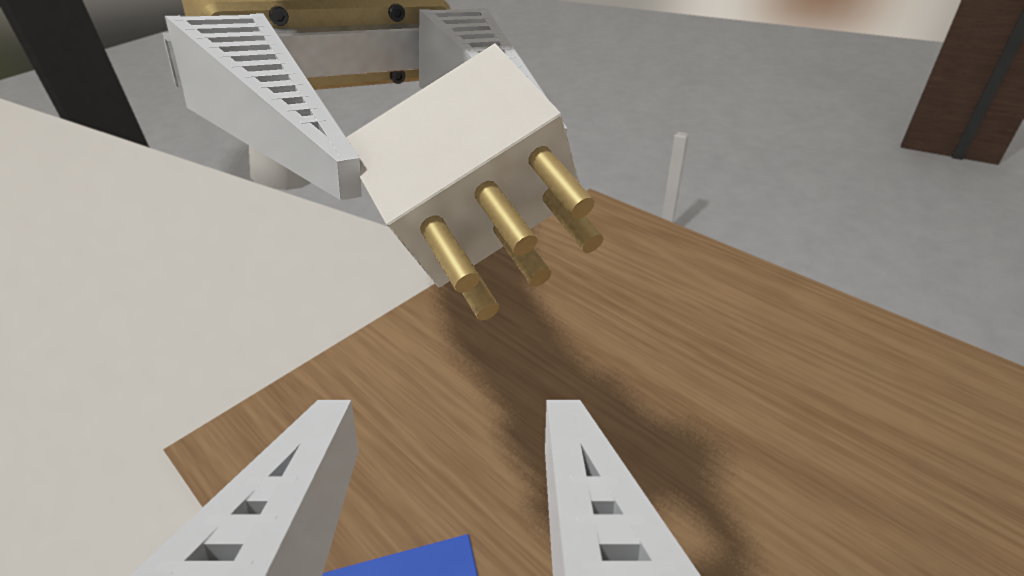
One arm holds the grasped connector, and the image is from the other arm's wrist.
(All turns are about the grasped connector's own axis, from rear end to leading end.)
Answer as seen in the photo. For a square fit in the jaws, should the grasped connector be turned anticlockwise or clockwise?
Clockwise
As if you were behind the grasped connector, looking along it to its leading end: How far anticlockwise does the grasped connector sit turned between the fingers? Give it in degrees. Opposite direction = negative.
-30.5
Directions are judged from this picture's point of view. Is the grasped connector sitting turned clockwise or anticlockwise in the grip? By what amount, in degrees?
30.5 degrees anticlockwise
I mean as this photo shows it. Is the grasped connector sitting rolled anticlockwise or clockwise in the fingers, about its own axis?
Anticlockwise
